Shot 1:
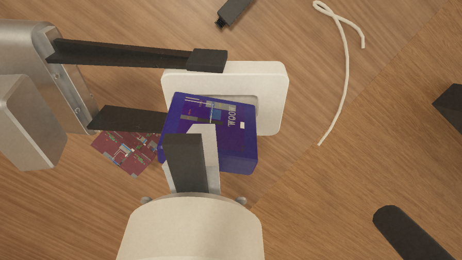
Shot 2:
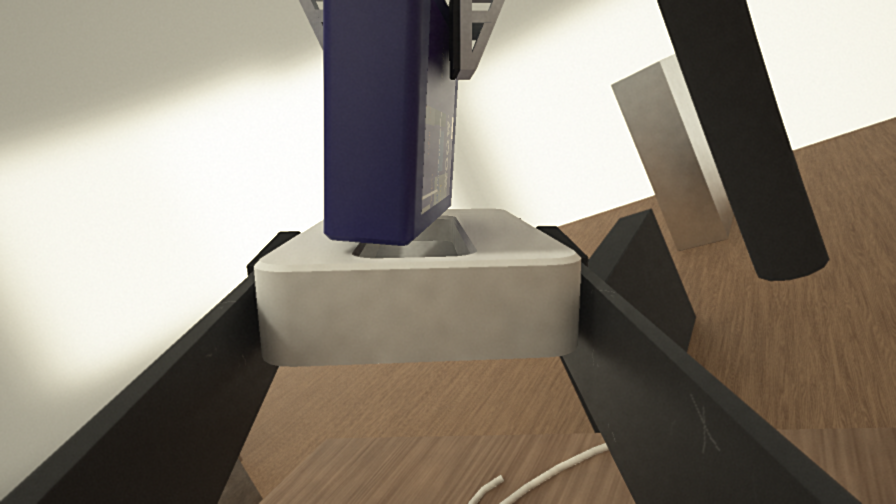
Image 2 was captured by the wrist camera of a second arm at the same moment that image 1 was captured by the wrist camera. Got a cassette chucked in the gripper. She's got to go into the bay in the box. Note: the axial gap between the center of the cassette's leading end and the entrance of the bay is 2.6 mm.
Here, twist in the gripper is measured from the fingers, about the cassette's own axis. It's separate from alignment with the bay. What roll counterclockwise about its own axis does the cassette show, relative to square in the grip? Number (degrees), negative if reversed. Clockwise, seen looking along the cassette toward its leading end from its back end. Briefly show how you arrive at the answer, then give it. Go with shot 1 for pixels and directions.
Across its leading end, its midline runs from [175, 99] to [251, 112]
Square in the fingers, that would run from [176, 105] to [252, 107]
So it's rolled about 11° clockwise
Answer: -11

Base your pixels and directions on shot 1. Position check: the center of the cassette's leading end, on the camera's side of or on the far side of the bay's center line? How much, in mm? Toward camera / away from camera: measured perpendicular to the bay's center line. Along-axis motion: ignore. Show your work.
Shot 1: leading end at [214, 106], bay at [215, 107]
Shot 2: leading end at [401, 220], bay at [415, 231]
Let g be the gap along the axis, d the offset away from shot 1's camera, and s the offset to the right in shot 1
s ≈ -1.1 mm
In shot 1 it looks -1.0 mm out along the axis: 0.63 g + 0.78 d = -1.0
In shot 2 it looks 2.5 mm out along the axis: 0.99 g - 0.02 d + 0.14 s = 2.5
Solving: g = 2.6 mm, d = -3.4 mm
Answer: 3.4 mm to the camera's side

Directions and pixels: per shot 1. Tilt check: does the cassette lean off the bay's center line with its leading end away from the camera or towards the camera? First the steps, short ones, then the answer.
If it were straight, the cassette would be seen about 39° from end-on
It's seen about 43° from end-on
Its back end leans 43 - 39 = 4° away from the camera, so its leading end points towards the camera
Answer: Towards

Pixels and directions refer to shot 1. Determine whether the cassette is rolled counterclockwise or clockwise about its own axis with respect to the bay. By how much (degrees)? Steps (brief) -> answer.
Across its leading end, its midline runs from [175, 99] to [251, 112]
Matched to the bay, that would run from [176, 105] to [252, 107]
So it's rolled about 11° clockwise
Answer: 11 deg clockwise

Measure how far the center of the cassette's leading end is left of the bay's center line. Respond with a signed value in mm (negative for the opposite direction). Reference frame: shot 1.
1.1

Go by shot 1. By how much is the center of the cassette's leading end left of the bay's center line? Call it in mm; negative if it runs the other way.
1.1

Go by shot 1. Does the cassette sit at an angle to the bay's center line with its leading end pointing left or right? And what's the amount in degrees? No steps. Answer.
1 deg right
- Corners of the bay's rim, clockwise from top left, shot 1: [171, 95], [258, 96], [256, 118], [176, 118]
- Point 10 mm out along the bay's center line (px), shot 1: [215, 116]
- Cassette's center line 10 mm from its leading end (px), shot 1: [213, 115]
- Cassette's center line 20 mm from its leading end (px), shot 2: [403, 136]
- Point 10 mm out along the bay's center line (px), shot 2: [414, 189]
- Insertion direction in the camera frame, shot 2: [0.01, 0.98, 0.19]
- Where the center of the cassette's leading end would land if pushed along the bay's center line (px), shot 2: [401, 231]
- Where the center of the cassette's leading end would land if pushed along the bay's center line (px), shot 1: [214, 104]
